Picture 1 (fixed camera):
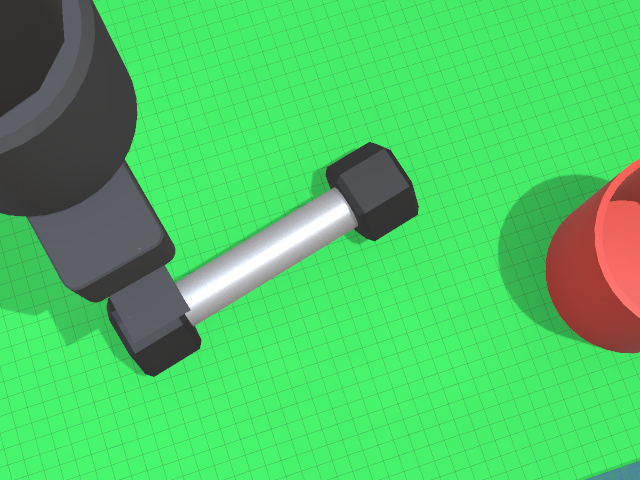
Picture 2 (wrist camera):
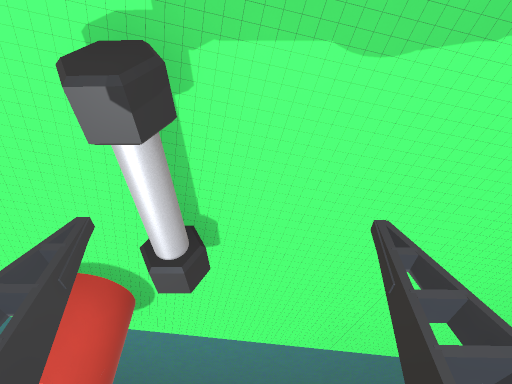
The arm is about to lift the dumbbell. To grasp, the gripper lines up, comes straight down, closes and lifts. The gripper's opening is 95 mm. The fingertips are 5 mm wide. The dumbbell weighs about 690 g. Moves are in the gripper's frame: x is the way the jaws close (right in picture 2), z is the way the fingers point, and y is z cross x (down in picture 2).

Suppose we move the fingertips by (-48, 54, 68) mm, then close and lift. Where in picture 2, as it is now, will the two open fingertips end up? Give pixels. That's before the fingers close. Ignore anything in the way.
(85, 193) and (243, 194)

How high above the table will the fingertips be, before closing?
19 mm

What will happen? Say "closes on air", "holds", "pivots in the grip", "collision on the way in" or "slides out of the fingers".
holds

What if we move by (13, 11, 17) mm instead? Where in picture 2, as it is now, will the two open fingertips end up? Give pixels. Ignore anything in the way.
(149, 207) and (389, 210)

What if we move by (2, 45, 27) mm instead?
(147, 239) and (340, 241)
